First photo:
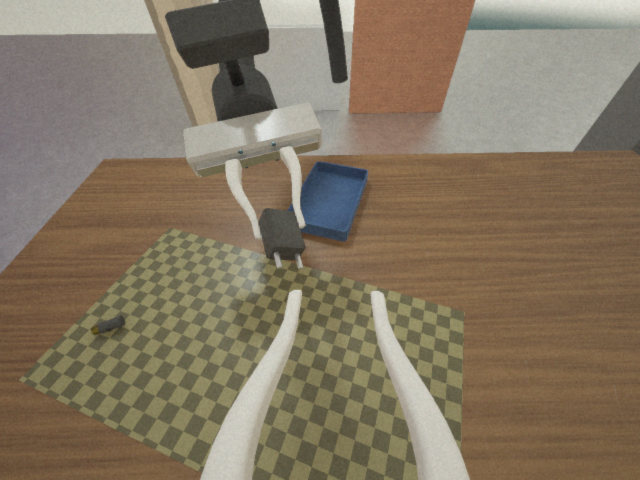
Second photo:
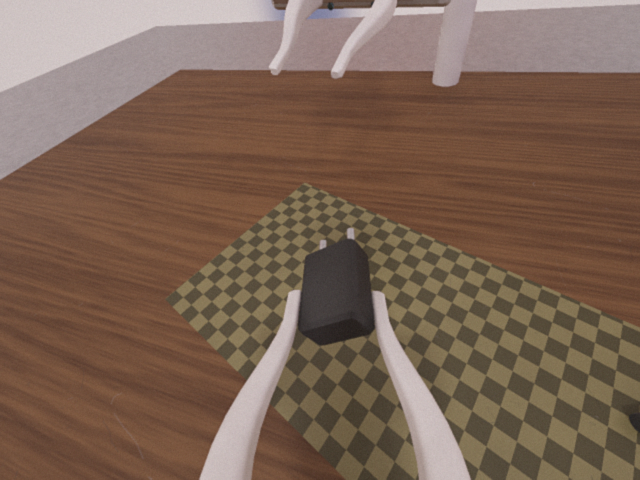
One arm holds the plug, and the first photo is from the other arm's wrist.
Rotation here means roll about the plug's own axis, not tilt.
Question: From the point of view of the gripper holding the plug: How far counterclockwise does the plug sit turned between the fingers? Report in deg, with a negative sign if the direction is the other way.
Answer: 32
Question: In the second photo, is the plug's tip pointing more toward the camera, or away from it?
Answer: away
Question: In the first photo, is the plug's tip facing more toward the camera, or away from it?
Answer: toward
